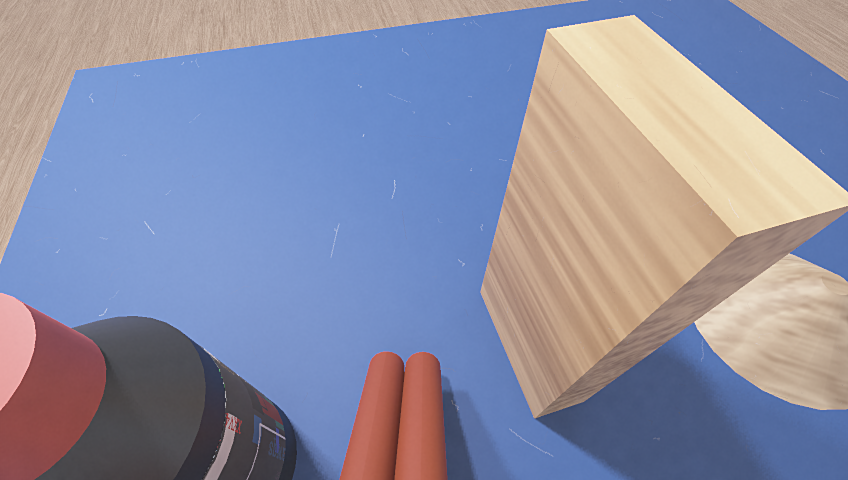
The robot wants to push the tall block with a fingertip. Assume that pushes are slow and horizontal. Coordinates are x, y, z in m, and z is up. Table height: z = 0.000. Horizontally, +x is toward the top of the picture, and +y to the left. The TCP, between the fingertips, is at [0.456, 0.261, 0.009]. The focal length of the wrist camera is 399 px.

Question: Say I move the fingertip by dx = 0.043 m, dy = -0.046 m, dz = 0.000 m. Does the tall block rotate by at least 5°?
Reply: Yes

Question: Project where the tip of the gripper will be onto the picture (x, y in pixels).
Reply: [509, 278]
